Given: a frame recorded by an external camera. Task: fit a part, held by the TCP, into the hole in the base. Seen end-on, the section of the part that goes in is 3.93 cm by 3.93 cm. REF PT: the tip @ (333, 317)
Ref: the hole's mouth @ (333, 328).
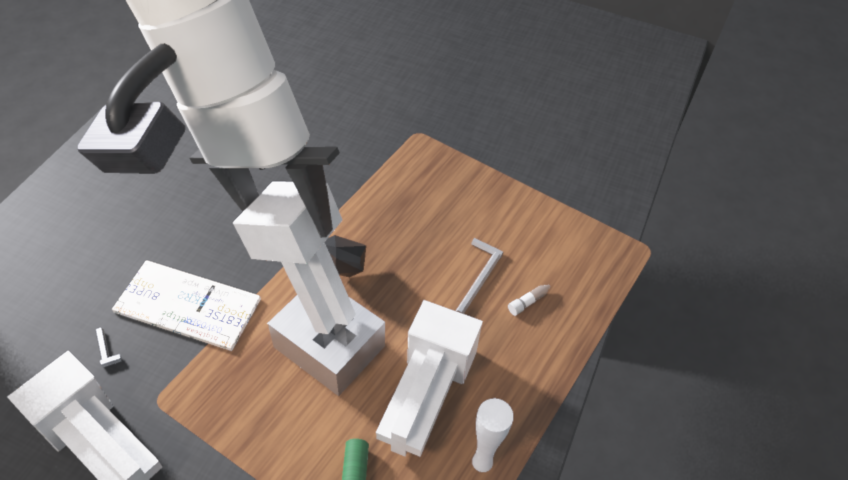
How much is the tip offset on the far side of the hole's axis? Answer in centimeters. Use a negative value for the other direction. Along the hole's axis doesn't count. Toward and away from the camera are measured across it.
0.11
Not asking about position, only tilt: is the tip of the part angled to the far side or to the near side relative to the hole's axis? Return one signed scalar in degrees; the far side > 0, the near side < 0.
-20
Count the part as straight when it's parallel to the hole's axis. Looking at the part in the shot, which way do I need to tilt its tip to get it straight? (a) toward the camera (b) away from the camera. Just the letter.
b
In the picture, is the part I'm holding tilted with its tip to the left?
No
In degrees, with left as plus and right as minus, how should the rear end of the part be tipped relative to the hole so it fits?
-14°
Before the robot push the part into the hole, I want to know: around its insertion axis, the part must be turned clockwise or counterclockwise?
Clockwise
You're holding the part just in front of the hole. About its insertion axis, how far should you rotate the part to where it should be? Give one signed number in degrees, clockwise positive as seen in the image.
+13°
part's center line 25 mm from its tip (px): (323, 295)
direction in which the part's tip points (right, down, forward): [0.27, 0.78, 0.57]
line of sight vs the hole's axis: 31 deg
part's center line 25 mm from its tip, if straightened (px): (331, 301)
